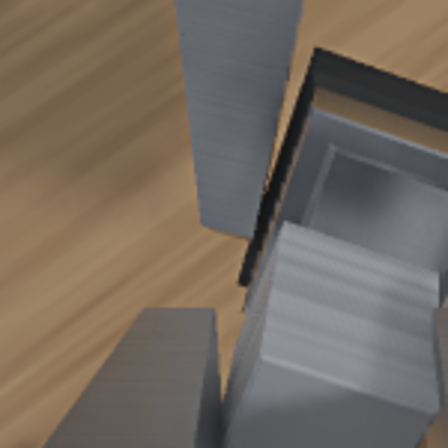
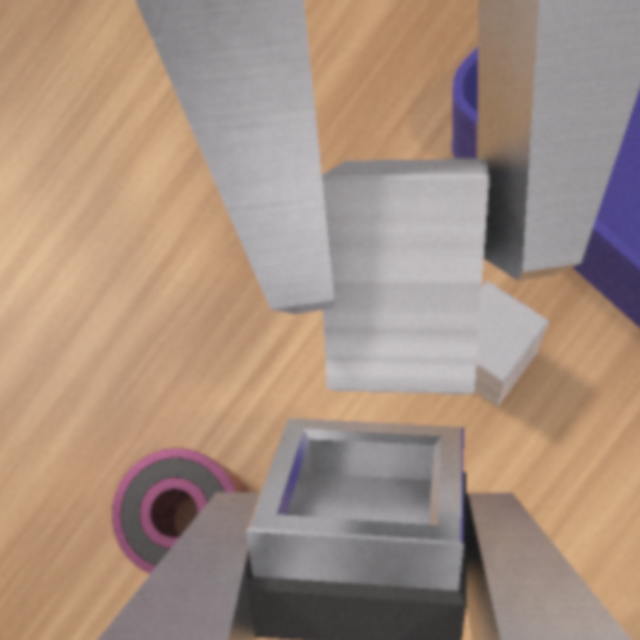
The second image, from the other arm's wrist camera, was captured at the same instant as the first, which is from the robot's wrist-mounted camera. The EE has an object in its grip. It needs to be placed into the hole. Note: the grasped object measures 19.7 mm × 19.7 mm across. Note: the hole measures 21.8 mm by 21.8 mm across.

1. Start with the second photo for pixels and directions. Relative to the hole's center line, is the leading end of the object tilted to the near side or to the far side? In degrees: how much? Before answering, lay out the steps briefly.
If it were straight, the object would be seen about 63° from end-on
It's seen about 71° from end-on
Its tail end leans 71 - 63 = 8° to the far side, so its leading end points to the near side
Answer: near side, 8 degrees
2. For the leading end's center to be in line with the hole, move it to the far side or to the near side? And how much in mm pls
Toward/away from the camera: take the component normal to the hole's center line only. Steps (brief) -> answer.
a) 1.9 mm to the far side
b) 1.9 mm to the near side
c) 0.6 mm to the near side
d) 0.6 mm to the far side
The second photo: leading end at [405, 369], hole at [364, 472]
The first photo: leading end at [333, 307], hole at [383, 253]
Let g be the gap along the axis, d the offset away from the second photo's camera, and s the offset to the right in the second photo
s ≈ 6.0 mm
In the second photo it looks 14.9 mm out along the axis: 0.81 g + 0.58 d - 0.02 s = 14.9
In the first photo it looks 6.7 mm out along the axis: 0.42 g + 0.88 d - 0.24 s = 6.7
Solving: g = 18.1 mm, d = 0.6 mm
Answer: c
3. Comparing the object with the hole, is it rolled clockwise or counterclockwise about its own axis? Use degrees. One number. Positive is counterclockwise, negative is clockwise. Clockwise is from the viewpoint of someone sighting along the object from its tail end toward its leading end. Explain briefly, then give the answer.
Across its leading end, its midline runs from [342, 368] to [470, 371]
Matched to the hole, that would run from [342, 368] to [470, 370]
So it's rolled about 1° clockwise
Answer: -1
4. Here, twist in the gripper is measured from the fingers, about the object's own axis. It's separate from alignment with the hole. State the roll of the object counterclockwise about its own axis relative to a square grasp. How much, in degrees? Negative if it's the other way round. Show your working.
Across its leading end, its midline runs from [342, 368] to [470, 371]
Square in the fingers, that would run from [343, 375] to [466, 363]
So it's rolled about 20° clockwise
Answer: -20
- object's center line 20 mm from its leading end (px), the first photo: [322, 412]
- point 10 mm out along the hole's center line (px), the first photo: [382, 285]
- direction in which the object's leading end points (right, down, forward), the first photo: [0.09, -0.66, 0.75]
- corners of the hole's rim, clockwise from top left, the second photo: [309, 432], [434, 439], [429, 519], [285, 510]
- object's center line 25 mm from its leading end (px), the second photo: [407, 175]
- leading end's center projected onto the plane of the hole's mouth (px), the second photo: [402, 470]
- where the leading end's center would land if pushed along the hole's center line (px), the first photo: [339, 247]
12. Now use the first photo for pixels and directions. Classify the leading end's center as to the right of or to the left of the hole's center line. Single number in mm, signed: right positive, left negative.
-6.0
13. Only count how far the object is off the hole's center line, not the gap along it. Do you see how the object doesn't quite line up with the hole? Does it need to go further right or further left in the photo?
It needs to go further right.
